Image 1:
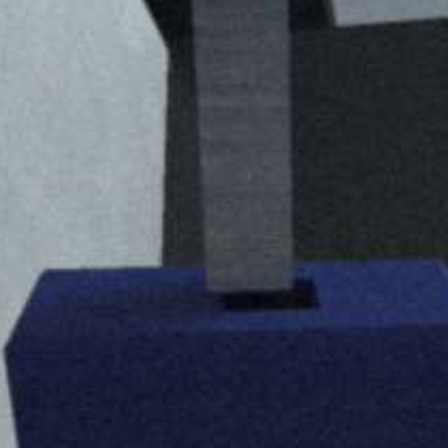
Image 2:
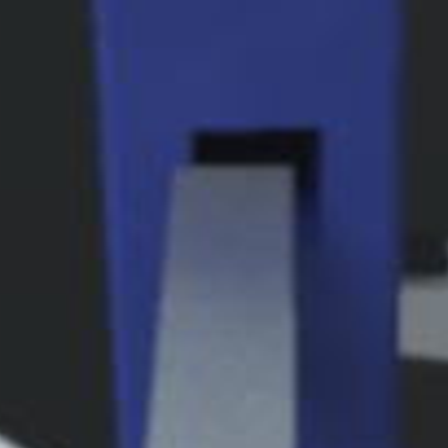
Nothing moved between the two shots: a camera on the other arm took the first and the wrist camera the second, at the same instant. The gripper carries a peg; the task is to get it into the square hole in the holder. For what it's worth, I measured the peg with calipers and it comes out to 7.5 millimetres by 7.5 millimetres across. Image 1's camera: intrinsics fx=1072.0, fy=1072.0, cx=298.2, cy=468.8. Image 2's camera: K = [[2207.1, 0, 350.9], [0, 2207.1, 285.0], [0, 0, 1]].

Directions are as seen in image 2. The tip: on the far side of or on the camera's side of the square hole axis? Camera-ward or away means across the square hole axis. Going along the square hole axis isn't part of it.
far side
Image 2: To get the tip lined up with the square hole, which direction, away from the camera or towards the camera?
towards
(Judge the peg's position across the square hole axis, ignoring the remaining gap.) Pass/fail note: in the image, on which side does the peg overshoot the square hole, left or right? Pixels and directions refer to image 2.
Left
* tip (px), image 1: (249, 281)
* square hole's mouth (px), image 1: (269, 294)
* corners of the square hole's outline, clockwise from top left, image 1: (222, 280), (313, 277), (320, 309), (222, 312)
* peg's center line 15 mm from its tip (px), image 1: (244, 108)
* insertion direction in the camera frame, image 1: [0.01, 0.88, 0.48]
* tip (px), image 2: (233, 218)
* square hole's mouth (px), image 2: (257, 188)
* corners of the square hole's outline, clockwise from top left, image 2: (189, 130), (321, 126), (322, 245), (193, 249)
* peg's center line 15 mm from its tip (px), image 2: (229, 329)
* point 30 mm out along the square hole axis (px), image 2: (272, 428)
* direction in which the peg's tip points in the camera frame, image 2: [-0.03, -0.46, 0.88]
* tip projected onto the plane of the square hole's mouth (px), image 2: (233, 213)
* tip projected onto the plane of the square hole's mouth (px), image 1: (250, 289)
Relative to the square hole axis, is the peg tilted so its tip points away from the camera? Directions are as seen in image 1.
no
